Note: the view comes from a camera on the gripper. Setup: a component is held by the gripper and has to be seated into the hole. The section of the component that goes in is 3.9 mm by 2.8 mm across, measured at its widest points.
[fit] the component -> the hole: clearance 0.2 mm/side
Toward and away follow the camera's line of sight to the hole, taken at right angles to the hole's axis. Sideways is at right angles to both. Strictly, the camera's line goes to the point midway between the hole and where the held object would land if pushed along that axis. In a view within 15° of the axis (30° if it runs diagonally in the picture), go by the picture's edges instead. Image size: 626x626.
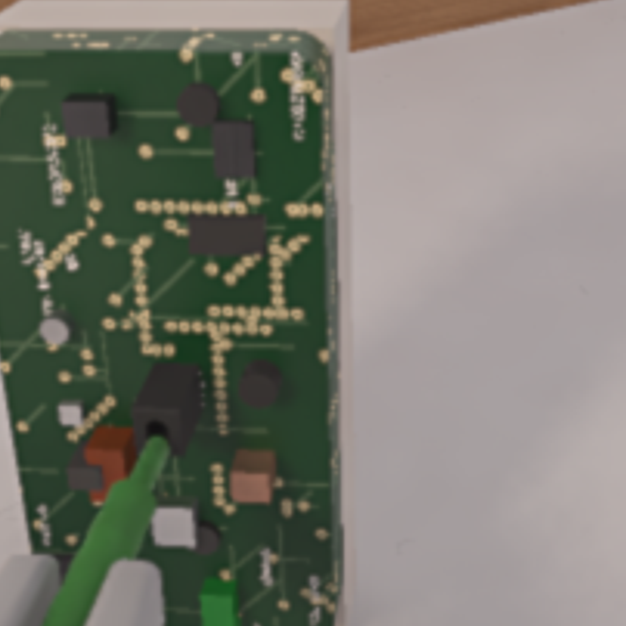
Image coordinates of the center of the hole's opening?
(156, 434)
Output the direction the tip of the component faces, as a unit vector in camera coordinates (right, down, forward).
[0.17, -0.49, 0.85]
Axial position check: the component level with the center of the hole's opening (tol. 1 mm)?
Yes
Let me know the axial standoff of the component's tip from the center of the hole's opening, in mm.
1 mm
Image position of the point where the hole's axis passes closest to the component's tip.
(155, 436)
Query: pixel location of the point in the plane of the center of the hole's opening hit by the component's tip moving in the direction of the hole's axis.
(159, 445)
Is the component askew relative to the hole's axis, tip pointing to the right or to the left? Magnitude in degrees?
Right, 1 degree
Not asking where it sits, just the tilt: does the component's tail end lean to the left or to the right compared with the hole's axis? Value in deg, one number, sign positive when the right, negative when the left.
-1
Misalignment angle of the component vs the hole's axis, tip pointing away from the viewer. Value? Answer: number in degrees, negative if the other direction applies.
-3
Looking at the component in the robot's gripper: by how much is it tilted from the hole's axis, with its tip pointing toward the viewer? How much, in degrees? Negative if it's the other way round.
3
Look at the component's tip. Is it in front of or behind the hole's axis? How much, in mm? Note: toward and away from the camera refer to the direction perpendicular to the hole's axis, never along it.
Behind, 2 mm
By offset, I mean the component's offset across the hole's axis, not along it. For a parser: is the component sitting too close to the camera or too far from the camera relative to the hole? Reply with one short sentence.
It is too far from the camera.
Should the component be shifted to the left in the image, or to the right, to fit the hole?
It should be shifted to the left.
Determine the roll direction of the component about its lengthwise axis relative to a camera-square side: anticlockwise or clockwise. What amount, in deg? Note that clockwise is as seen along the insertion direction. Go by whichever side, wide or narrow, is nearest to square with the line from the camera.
Hard to tell from this view: somewhere between 2 degrees anticlockwise and 33 degrees anticlockwise. A closer look or another angle would help.
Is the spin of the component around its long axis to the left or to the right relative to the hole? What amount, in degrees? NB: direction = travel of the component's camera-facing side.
Can't tell exactly from this view: probably between 9 degrees left and 22 degrees right. I'd look again from closer, or from another side.
